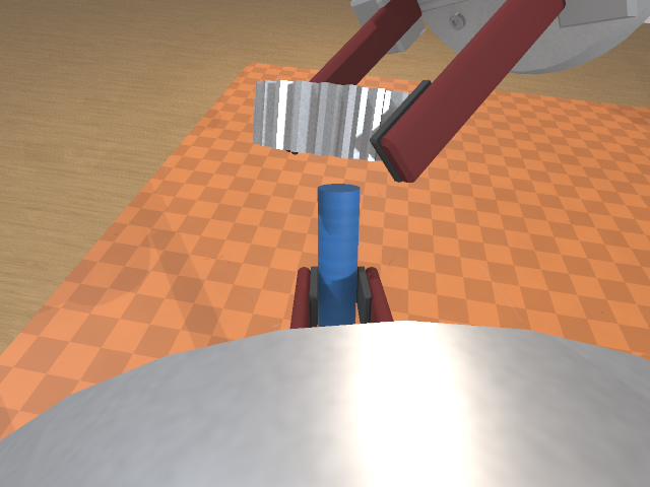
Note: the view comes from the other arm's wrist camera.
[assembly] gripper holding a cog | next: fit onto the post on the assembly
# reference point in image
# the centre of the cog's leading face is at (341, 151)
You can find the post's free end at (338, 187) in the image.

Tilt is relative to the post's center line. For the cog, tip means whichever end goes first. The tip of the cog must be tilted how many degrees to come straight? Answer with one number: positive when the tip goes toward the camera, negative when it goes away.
-2°

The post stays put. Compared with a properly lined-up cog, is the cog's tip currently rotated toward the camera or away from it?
The tip is rotated 2° toward the camera.

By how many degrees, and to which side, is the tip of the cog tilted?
6° to the left

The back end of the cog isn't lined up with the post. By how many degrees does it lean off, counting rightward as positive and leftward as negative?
+6°

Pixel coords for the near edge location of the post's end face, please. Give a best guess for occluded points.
(338, 192)

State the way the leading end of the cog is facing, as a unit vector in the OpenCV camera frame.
[-0.10, 0.95, 0.29]

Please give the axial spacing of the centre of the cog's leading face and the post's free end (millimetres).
9.0 mm

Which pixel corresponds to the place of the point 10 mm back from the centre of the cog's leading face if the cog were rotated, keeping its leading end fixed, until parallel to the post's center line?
(342, 105)

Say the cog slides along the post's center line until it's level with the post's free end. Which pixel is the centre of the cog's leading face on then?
(340, 188)

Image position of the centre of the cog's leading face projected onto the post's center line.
(339, 150)
